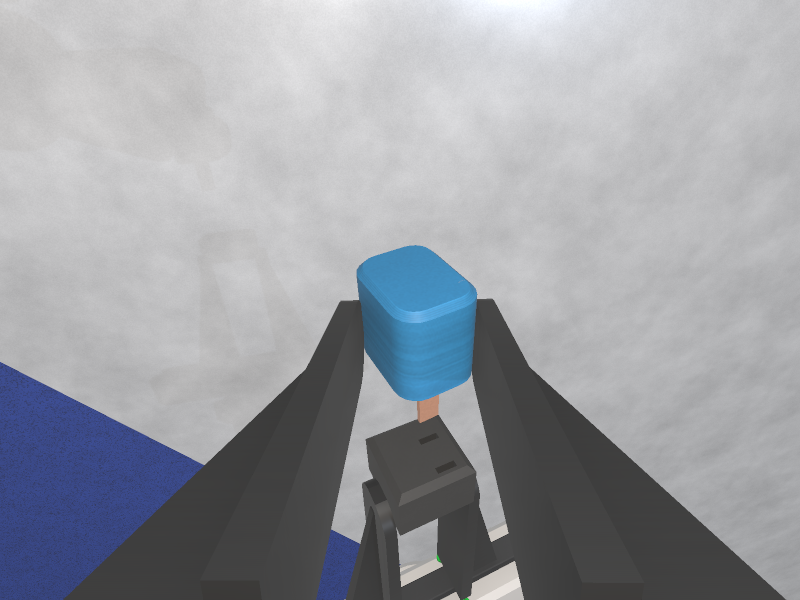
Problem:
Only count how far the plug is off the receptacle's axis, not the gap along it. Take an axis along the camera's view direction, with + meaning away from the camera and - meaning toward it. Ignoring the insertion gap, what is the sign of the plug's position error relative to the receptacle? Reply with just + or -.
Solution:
-

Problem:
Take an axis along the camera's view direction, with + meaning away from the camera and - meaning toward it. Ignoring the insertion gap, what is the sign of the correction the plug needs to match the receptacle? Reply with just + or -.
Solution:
+

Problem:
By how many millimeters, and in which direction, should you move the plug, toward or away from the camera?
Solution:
4.2 mm away from the camera

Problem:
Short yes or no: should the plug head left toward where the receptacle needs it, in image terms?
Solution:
No

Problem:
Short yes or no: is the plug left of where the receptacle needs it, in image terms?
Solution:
Yes

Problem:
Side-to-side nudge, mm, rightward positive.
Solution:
6.4 mm

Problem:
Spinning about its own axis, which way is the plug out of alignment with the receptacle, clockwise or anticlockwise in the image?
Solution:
It's out anticlockwise.

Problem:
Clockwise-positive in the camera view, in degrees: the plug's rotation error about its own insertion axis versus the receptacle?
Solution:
-4°

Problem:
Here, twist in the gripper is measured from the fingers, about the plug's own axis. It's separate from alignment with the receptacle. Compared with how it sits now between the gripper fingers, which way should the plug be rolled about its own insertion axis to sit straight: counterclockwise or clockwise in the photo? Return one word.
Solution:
clockwise

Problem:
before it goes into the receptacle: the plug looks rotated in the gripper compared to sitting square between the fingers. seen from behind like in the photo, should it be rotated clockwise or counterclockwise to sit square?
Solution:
clockwise
